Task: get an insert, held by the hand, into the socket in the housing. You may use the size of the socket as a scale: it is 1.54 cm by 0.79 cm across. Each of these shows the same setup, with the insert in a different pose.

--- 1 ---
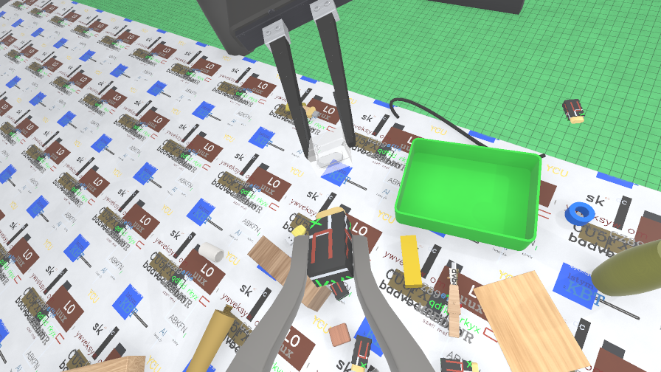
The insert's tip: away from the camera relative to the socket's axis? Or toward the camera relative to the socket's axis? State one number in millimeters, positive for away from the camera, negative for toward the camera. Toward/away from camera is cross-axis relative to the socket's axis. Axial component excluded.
-0.1

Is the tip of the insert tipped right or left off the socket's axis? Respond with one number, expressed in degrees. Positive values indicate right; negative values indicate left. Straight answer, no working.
0

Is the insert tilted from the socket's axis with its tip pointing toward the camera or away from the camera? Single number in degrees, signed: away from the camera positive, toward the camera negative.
0

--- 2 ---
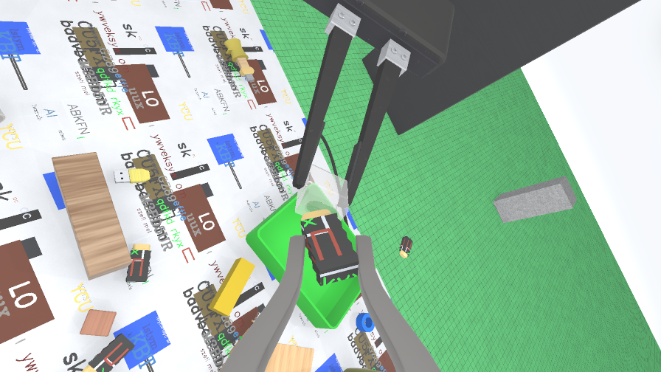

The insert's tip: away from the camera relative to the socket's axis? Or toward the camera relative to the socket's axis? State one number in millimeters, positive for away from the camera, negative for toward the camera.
-1.3

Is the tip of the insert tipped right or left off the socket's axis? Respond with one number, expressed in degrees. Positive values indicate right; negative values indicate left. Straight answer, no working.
-18

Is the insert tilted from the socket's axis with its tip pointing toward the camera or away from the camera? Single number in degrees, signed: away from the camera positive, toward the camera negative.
+4

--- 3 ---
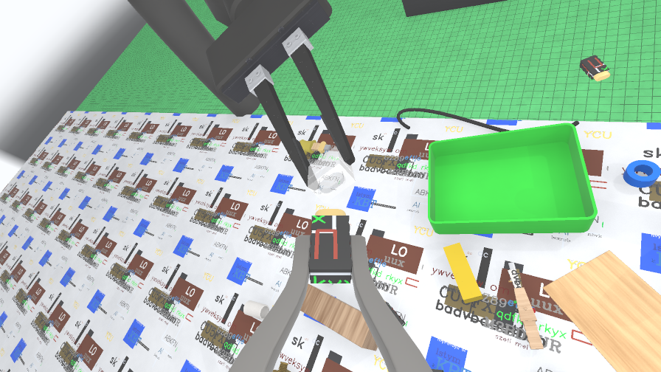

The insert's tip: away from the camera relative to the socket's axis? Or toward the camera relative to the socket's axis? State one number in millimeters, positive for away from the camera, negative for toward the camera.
-0.5

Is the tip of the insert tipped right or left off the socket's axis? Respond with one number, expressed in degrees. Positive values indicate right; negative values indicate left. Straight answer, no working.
+4

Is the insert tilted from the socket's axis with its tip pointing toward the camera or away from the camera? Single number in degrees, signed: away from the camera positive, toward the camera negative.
-7

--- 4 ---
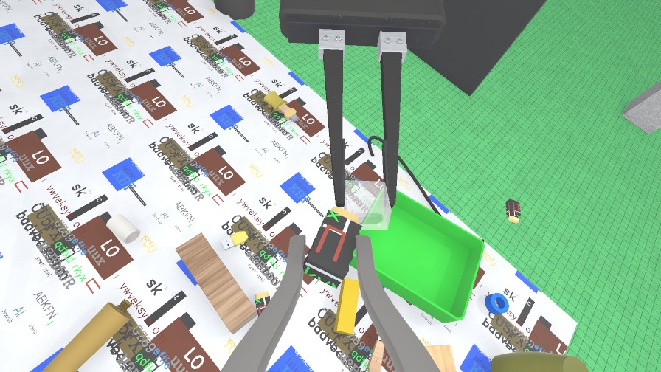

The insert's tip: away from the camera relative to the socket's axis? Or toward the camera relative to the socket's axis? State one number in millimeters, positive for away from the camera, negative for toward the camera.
-11.6

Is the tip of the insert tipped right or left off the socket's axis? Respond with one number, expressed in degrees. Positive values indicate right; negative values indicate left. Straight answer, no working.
+17

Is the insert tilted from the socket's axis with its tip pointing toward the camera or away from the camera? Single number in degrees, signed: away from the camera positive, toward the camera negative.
+3

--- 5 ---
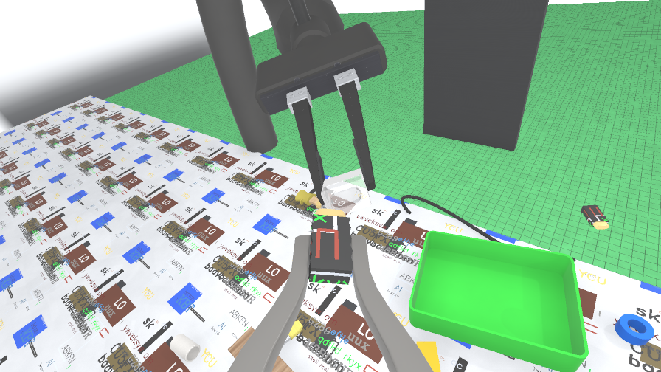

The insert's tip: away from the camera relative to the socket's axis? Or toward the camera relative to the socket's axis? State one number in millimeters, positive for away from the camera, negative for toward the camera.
+3.6

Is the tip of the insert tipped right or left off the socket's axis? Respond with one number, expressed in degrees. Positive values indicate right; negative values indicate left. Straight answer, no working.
-3

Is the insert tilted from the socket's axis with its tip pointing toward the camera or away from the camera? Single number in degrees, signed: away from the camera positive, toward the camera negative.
-22

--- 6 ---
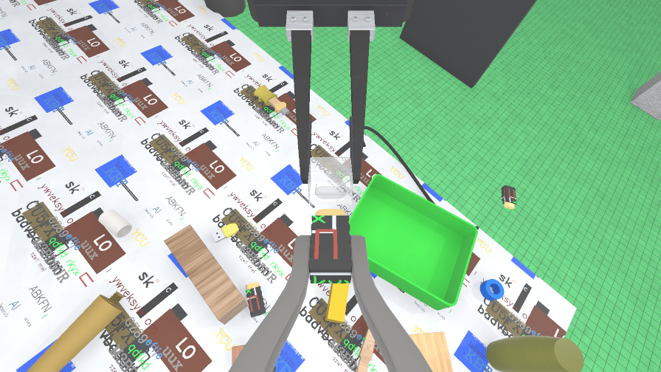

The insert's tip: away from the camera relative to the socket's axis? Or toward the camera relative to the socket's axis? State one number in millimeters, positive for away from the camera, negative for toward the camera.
0.0

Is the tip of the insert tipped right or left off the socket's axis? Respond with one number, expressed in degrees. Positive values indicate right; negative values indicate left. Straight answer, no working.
0

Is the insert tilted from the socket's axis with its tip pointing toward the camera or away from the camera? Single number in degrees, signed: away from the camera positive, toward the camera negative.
0

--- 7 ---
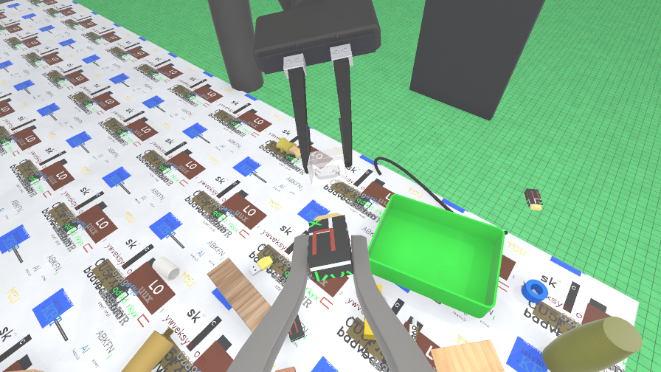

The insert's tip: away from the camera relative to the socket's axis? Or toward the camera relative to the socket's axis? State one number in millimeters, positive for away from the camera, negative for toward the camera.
+1.1

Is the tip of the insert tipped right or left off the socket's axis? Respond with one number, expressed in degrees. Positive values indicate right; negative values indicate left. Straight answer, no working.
-3

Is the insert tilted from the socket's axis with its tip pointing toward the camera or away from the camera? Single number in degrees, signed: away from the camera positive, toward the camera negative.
+1

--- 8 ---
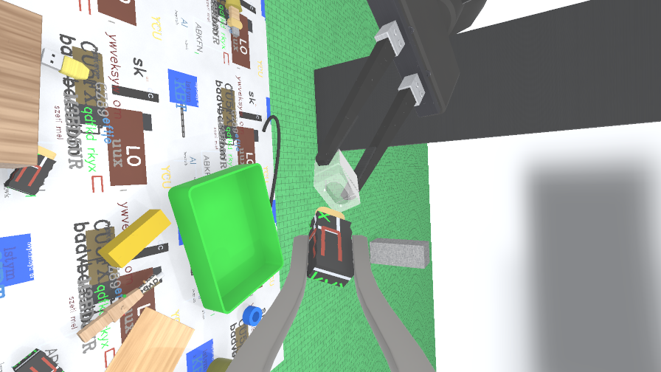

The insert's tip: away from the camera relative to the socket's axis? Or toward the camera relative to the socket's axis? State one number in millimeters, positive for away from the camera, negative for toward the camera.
+2.0

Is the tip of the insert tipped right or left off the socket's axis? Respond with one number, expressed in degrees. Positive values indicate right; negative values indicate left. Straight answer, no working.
0

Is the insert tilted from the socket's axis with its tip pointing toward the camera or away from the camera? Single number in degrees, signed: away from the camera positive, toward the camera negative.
0
